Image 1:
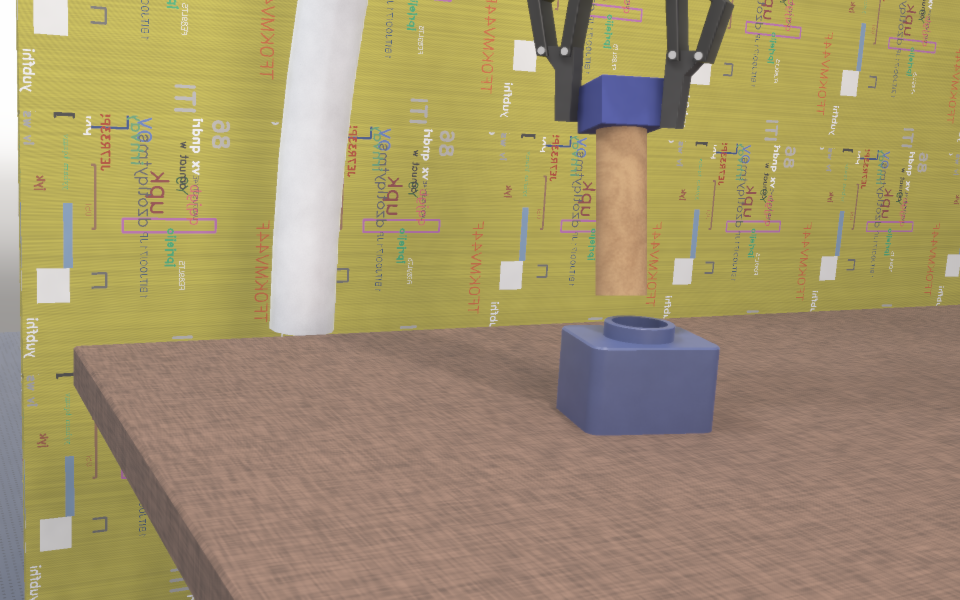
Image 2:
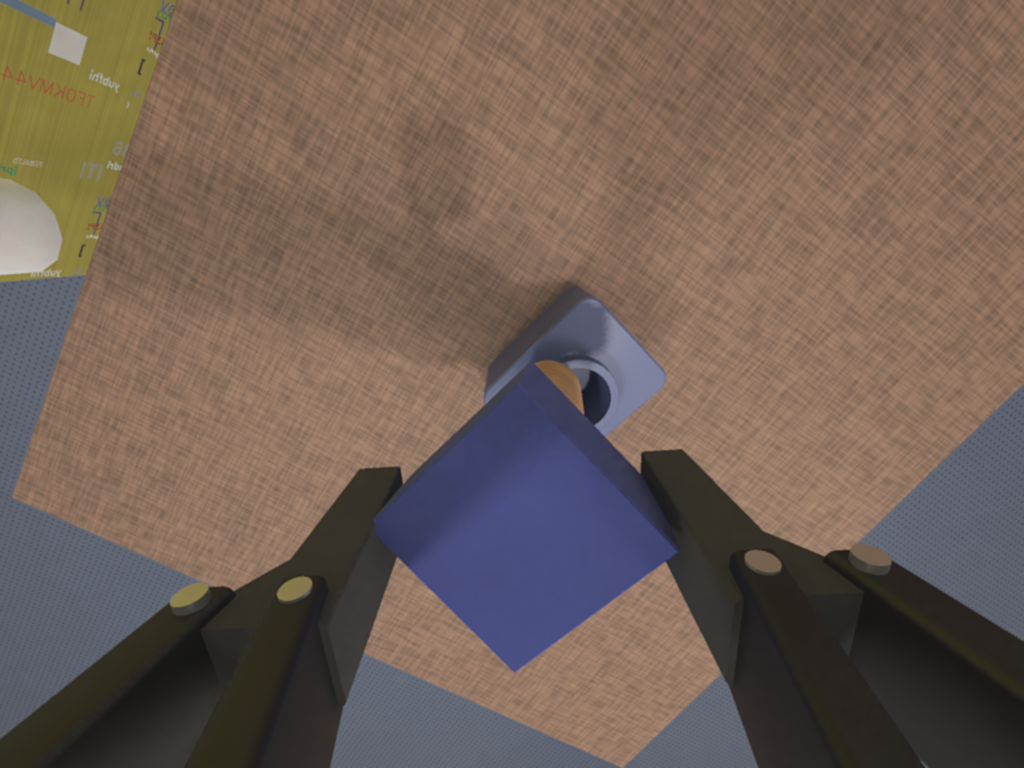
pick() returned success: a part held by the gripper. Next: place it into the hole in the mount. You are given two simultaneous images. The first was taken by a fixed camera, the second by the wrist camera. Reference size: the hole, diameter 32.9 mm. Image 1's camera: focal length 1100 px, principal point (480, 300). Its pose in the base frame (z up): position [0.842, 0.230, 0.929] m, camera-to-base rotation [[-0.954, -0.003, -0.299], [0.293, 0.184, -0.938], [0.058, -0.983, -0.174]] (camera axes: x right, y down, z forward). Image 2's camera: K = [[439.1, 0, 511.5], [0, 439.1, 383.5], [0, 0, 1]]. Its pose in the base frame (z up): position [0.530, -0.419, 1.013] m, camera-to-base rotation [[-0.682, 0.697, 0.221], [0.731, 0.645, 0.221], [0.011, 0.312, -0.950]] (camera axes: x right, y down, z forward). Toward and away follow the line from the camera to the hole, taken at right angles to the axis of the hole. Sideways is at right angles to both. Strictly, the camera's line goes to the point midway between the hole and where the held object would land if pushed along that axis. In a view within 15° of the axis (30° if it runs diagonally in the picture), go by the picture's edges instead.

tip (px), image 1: (621, 295)
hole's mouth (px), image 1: (639, 322)
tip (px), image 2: (547, 393)
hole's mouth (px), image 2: (577, 399)
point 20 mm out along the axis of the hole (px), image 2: (584, 415)
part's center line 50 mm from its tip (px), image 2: (541, 422)
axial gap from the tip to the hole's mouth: 13 mm
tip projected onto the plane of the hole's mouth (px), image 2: (545, 384)
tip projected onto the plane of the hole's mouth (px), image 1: (619, 316)
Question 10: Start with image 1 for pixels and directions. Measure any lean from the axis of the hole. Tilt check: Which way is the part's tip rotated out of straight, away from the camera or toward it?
The tip is rotated 10° toward the camera.
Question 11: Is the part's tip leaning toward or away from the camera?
It's leaning toward the camera.
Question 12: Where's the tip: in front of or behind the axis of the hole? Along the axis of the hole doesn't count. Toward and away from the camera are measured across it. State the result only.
behind
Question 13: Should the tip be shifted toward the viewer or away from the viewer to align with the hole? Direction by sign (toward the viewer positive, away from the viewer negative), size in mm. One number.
13
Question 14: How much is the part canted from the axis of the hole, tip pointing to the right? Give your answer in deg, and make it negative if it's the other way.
5
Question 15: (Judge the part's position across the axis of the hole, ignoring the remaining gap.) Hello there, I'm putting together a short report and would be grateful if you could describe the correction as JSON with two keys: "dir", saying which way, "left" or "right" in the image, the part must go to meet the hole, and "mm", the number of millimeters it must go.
{"dir": "right", "mm": 12}
